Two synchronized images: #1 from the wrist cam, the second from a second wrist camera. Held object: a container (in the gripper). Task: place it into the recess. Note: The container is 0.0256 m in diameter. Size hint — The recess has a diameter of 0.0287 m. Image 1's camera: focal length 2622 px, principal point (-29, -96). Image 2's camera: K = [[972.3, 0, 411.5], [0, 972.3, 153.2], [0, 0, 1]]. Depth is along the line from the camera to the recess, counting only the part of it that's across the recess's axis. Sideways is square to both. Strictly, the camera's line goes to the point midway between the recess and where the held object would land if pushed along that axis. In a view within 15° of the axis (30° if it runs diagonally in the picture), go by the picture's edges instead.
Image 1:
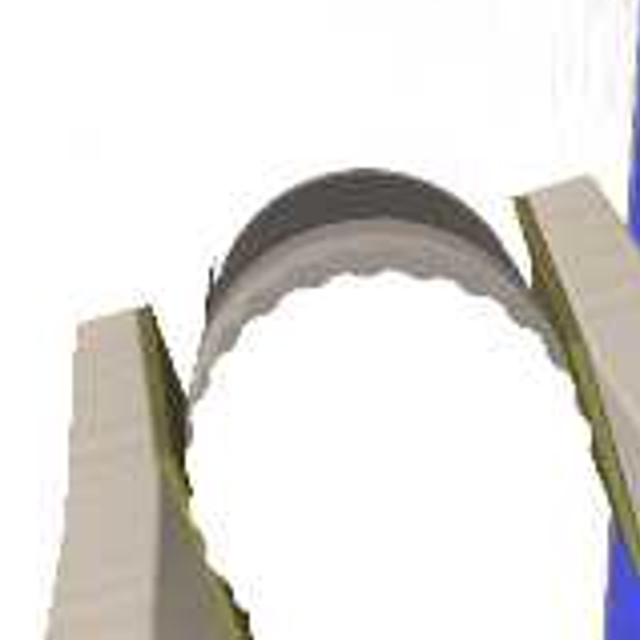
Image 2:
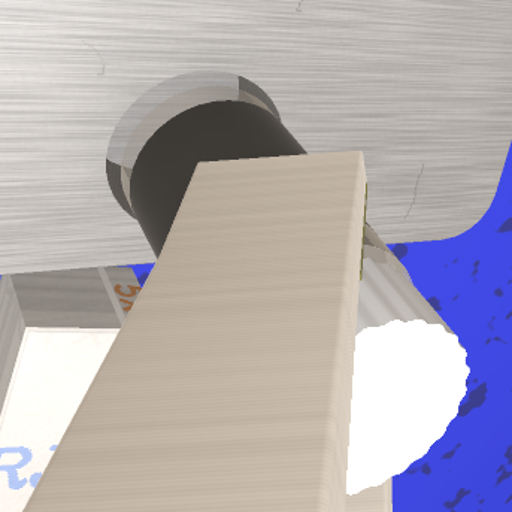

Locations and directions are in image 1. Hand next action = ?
It's lined up and straight, so guide it straight in.
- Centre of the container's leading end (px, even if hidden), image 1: (367, 319)
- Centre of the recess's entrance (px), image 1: (377, 311)
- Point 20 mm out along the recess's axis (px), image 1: (384, 350)
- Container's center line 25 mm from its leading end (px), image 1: (374, 371)
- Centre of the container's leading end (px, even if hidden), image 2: (200, 155)
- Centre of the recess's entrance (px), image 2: (198, 154)
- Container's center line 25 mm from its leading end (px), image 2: (258, 240)
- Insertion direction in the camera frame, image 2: [-0.48, -0.46, 0.75]
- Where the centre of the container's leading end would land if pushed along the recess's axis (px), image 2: (196, 149)
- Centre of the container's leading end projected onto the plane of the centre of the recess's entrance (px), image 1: (366, 315)
